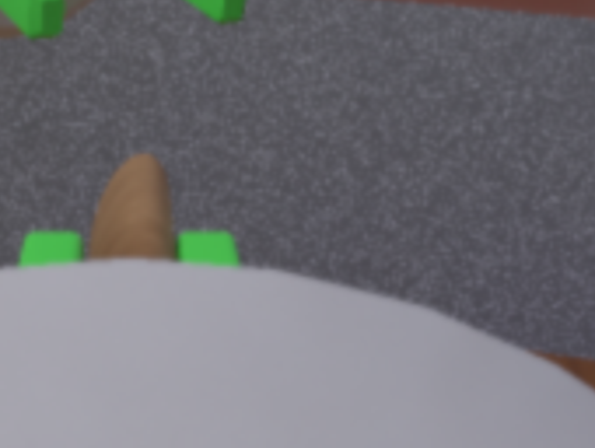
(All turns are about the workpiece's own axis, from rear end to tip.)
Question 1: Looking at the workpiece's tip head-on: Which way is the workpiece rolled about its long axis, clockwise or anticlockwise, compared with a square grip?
anticlockwise
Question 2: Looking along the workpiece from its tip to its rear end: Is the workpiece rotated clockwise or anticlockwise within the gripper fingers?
anticlockwise
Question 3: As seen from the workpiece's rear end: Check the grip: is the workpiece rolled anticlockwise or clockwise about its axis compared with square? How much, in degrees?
12 degrees clockwise
